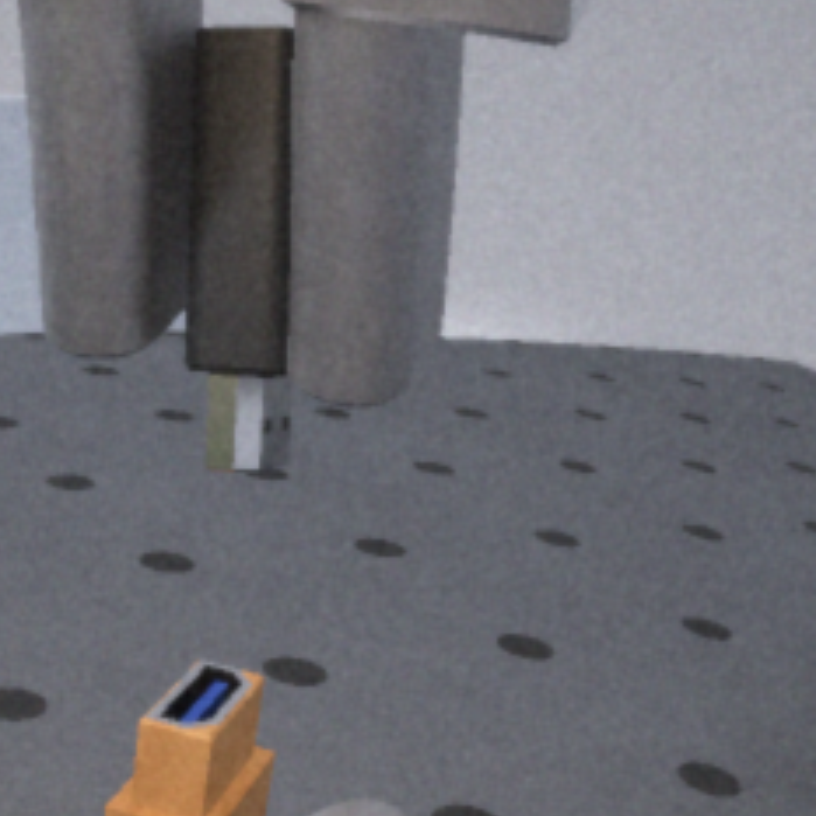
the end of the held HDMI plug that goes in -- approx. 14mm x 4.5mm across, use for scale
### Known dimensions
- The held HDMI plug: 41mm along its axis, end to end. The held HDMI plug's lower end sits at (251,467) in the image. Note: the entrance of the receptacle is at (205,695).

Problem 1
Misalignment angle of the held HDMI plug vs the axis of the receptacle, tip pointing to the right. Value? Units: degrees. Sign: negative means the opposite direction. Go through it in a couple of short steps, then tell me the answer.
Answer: Tip at (251,467)
30 mm back along its center line: (264,154)
If it were straight, that would be at (285,154)
The difference has a component of 21.8 px to the left
At about 10.97 px/mm, that's 21.8 / 10.97 = 2.0 mm
Its upper end leans asin(2.0 / 30) = 4° that way, so its tip points to the right
Answer: 4

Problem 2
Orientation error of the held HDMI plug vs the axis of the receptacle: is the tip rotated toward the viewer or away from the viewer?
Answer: Toward

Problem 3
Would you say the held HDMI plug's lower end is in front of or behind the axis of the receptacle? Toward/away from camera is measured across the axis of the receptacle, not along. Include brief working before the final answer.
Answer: Tip at (251,467), receptacle at (205,695)
Gap along the axis ≈ 26.6 mm
Pushed straight in, it lands at (220,714)
Its miss has a component of 16.2 px toward the viewer
Scale that way ≈ 4.24 px/mm
Offset = 16.2 / 4.24 = 3.8 mm
Answer: In front

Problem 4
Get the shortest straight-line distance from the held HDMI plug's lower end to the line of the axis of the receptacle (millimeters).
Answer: 4.2 mm
